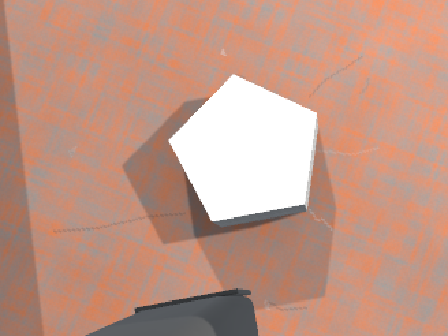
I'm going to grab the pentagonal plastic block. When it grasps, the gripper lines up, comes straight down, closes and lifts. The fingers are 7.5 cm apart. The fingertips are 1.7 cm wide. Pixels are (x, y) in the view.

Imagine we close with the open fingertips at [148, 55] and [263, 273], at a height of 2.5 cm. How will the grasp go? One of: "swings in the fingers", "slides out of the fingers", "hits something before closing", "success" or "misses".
misses
